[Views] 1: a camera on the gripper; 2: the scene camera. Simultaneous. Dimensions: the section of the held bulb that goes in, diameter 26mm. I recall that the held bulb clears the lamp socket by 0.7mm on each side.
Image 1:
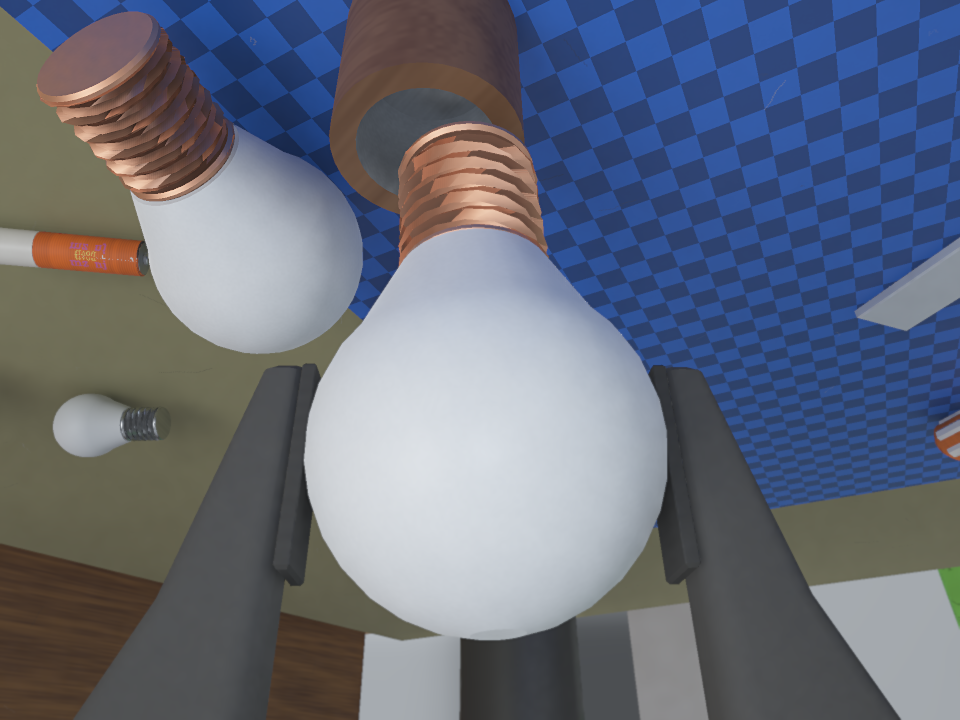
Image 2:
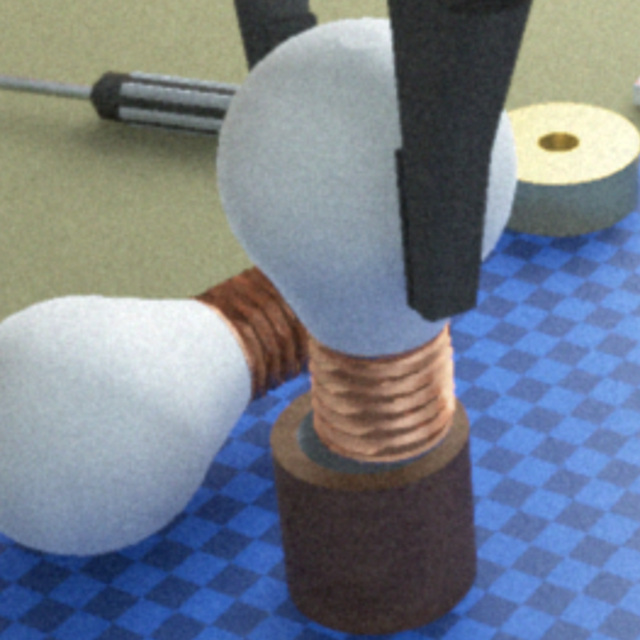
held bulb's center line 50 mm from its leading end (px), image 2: (370, 199)
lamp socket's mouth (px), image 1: (427, 150)
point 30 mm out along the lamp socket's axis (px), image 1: (422, 270)
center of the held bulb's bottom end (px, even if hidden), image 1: (467, 173)
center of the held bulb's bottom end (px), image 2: (385, 424)
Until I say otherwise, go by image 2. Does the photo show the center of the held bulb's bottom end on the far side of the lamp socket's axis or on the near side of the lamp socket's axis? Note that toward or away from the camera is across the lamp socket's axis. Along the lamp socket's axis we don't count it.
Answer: near side
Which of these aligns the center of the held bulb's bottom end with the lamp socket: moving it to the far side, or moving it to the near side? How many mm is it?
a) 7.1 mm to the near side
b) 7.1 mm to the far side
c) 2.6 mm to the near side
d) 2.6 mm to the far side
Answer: b
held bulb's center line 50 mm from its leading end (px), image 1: (483, 408)
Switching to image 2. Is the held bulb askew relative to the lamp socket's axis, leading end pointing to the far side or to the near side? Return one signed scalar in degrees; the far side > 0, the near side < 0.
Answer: 3
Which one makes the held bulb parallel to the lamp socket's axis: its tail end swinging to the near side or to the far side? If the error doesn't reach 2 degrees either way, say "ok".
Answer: far side
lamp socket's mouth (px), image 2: (370, 429)
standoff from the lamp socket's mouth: 6.1 mm
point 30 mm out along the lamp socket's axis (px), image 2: (359, 297)
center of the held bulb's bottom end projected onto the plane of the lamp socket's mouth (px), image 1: (467, 151)
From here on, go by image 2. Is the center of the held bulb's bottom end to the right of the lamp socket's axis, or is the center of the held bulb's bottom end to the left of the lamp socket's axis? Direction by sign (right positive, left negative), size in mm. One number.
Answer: 2.7
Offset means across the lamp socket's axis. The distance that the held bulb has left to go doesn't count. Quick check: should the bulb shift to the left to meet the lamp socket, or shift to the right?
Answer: It should shift to the left.
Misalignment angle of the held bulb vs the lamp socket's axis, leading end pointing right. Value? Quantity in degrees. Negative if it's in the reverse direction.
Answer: -1
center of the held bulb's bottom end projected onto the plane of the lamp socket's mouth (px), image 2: (387, 450)
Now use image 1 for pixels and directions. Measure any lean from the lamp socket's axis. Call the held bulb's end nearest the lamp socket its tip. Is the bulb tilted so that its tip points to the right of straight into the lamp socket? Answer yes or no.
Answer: no
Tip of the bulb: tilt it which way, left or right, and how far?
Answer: 3° to the right
